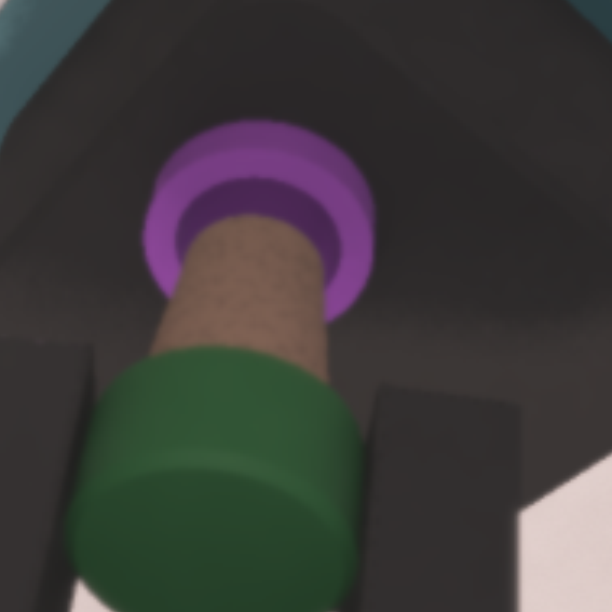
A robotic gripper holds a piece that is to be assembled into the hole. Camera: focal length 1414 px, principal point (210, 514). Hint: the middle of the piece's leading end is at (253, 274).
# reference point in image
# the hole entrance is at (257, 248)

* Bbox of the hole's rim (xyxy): [174, 177, 341, 314]
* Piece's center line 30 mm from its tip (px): (219, 491)
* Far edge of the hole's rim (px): (247, 313)
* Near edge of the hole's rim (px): (268, 178)
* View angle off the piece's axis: 37.5°
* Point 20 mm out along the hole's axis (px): (238, 371)
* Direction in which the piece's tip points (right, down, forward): [0.12, -0.73, 0.68]
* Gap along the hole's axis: 12.0 mm
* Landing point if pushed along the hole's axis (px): (264, 203)

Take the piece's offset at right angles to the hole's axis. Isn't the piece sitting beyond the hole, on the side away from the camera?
No

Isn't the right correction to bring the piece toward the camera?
No

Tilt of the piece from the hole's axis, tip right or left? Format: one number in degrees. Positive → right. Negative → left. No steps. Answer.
0.0

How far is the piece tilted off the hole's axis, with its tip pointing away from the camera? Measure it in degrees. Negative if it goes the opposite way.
0.0

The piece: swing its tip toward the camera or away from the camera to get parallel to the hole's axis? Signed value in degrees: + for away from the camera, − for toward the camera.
0.0
